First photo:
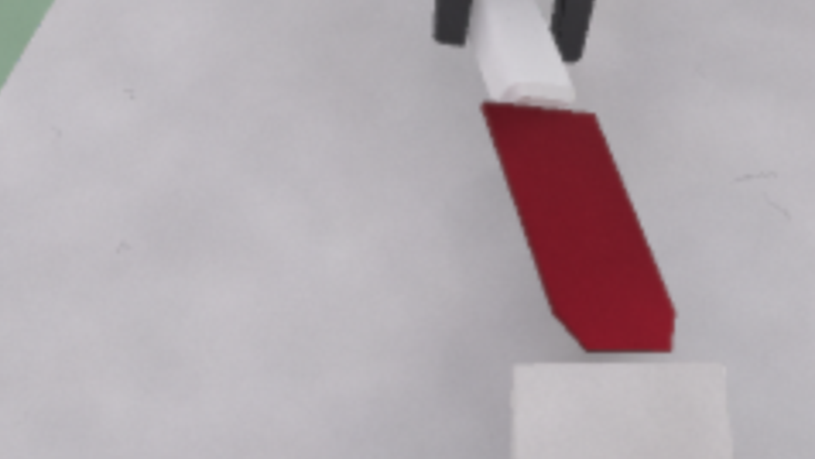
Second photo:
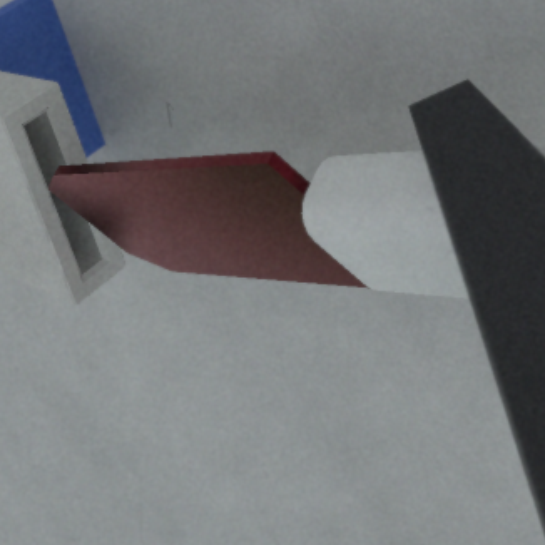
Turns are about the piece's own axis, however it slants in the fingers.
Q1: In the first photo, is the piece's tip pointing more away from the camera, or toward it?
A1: Toward

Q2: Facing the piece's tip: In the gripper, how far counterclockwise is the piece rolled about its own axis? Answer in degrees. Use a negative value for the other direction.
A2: -10

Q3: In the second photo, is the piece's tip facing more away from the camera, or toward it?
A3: Away
